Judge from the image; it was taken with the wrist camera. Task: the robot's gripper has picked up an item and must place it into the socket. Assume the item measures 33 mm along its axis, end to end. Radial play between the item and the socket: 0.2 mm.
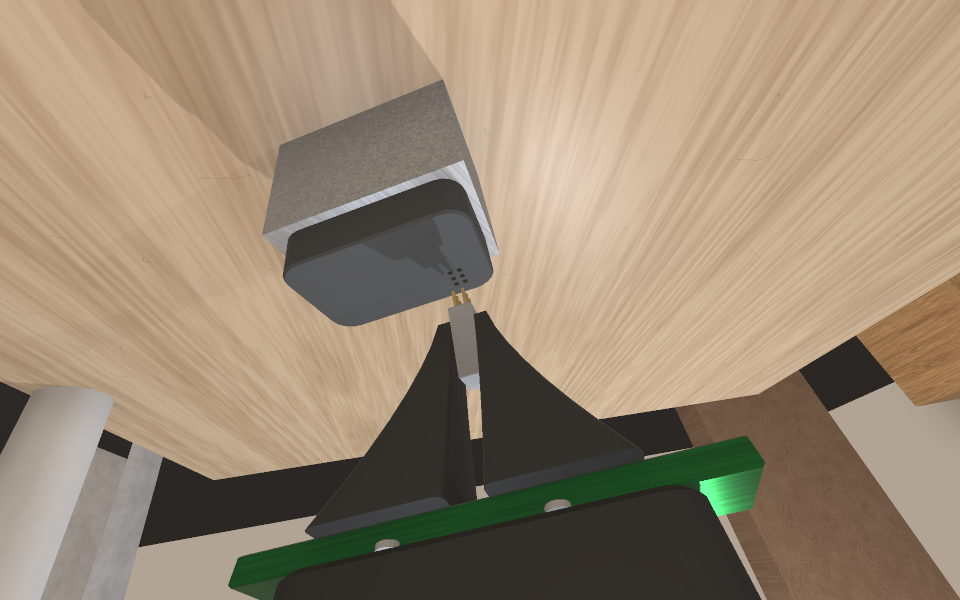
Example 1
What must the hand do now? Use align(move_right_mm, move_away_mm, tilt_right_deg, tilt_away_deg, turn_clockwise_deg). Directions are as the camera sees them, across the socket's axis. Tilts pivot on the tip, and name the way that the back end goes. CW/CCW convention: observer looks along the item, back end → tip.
align(0.0, 0.1, 0, 0, 0)
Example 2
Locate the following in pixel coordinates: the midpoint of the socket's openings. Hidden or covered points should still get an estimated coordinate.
[457, 277]
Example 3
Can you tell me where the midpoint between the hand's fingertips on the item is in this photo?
[468, 330]
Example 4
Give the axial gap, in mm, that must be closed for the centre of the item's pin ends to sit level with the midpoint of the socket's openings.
8 mm
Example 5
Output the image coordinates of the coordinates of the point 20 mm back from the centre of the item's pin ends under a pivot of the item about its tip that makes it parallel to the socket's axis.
[470, 344]
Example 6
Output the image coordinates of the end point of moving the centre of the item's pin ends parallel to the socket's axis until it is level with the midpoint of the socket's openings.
[457, 277]
